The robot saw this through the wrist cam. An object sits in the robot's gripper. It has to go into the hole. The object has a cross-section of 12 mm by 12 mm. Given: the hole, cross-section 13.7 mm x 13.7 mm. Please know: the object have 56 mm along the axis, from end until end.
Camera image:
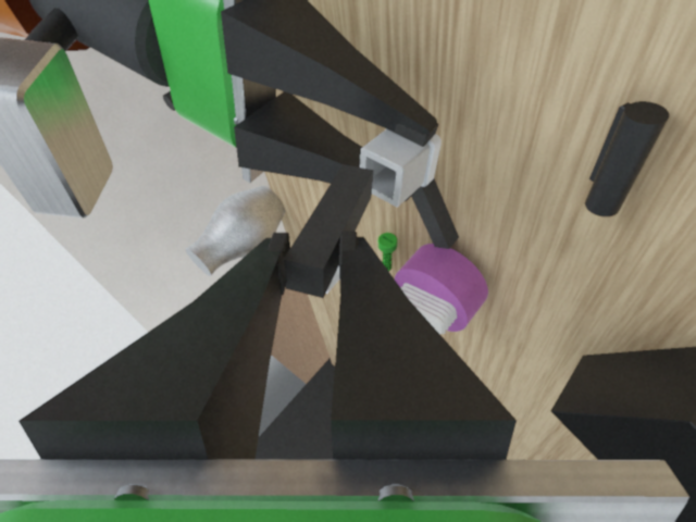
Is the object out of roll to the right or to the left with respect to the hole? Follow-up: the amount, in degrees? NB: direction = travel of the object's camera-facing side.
Left, 3°
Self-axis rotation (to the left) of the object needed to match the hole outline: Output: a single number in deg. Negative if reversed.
-3
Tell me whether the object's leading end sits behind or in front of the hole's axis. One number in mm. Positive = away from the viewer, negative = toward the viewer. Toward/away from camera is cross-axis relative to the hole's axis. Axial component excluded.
+2.6
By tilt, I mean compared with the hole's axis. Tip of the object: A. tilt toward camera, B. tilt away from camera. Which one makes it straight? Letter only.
A
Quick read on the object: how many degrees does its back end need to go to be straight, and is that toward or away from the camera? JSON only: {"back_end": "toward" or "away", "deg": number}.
{"back_end": "away", "deg": 19}
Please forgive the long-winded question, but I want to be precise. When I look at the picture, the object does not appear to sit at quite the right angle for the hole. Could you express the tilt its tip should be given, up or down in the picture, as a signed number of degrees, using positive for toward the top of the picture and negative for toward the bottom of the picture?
-13°
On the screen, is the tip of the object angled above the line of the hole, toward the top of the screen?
Yes
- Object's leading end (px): (357, 181)
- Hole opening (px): (379, 178)
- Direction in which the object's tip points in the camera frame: [0.30, -0.64, 0.71]
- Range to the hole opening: 17.2 cm
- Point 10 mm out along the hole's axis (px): (363, 192)
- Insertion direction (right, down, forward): [0.63, -0.60, 0.49]
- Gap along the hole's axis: 7.1 mm
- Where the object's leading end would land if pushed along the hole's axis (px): (368, 171)
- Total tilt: 23°
